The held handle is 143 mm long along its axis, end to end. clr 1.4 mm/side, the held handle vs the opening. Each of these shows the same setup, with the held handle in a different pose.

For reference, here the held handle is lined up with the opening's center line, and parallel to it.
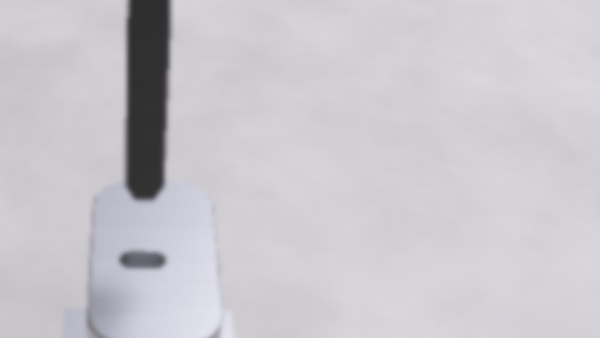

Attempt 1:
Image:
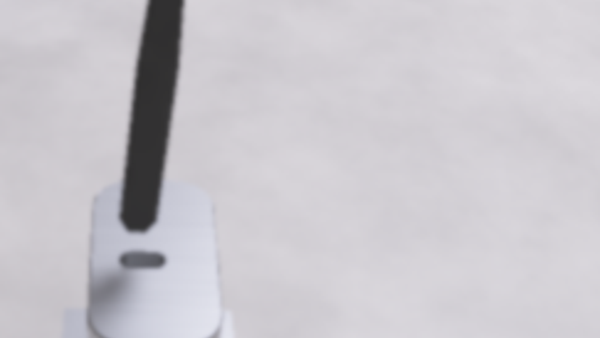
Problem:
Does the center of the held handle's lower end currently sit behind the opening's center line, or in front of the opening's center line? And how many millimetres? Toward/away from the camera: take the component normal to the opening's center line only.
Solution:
0.7 mm behind
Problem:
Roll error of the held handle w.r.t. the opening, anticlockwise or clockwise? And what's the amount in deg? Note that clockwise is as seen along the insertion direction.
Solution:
0.0°

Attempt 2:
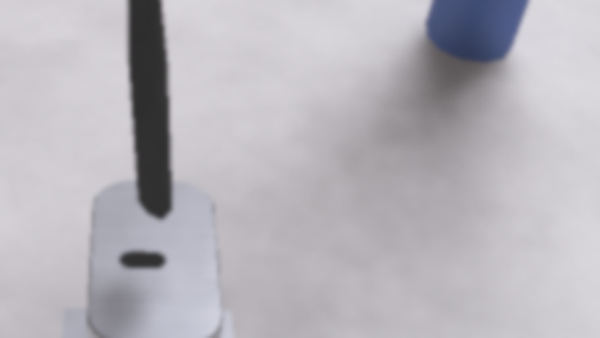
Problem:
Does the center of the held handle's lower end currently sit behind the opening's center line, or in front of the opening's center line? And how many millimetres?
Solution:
0.3 mm behind
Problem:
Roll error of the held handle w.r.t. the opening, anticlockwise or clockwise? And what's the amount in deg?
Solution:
35.7° clockwise

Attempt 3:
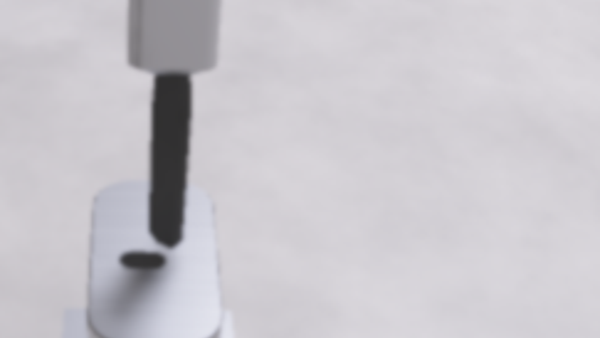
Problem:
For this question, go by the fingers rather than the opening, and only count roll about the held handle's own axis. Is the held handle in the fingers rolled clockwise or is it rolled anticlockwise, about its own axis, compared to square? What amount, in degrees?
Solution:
29.8° clockwise
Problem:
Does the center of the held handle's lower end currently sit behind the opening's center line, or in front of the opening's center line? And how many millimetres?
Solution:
4.6 mm behind
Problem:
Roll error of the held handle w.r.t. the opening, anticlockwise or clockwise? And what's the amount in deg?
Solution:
29.7° clockwise

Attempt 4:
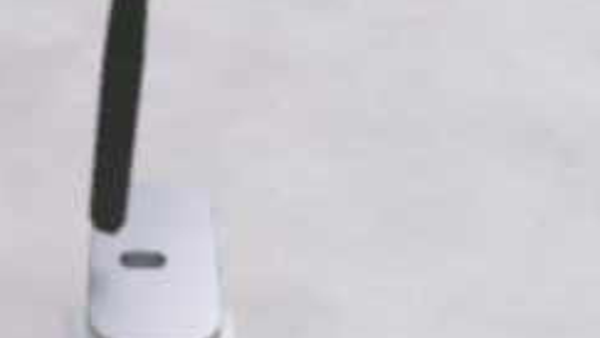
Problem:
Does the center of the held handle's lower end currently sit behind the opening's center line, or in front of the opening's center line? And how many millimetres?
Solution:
0.1 mm behind
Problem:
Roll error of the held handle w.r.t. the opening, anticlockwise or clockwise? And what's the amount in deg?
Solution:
16.7° clockwise

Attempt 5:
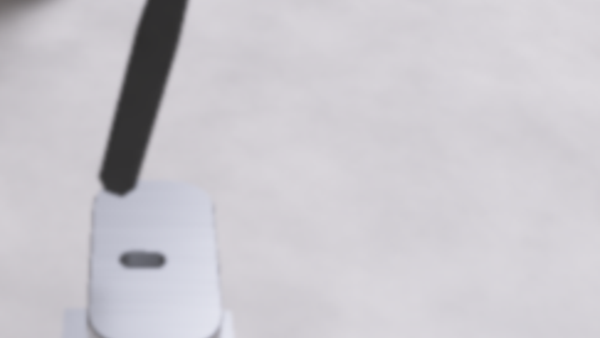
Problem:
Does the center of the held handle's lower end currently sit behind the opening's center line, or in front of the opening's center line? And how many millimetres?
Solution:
0.7 mm behind
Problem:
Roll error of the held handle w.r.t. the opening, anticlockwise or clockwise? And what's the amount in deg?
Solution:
15.2° clockwise

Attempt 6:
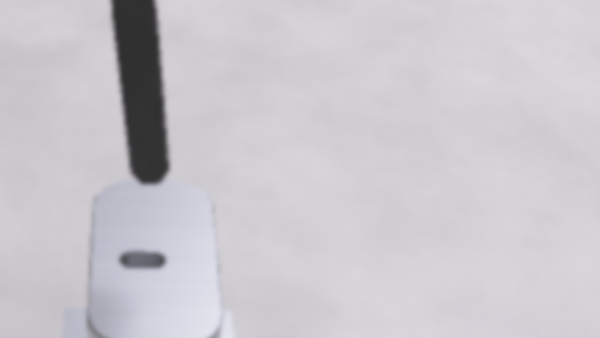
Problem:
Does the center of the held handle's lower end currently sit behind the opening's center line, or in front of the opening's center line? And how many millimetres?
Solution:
0.0 mm
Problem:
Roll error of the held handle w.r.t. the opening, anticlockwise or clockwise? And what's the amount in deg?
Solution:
0.0°

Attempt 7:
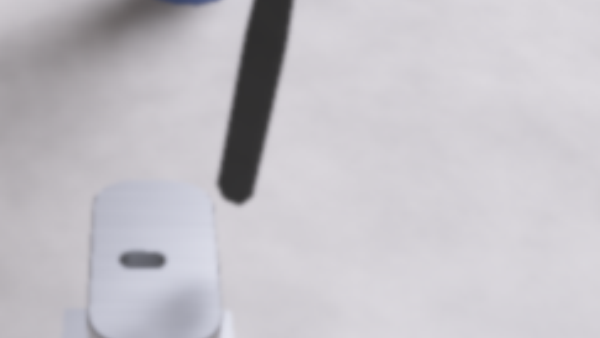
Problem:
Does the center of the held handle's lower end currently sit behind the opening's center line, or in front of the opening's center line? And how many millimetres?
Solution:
2.0 mm behind
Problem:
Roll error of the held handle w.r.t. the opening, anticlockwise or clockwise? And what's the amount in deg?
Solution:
27.6° clockwise
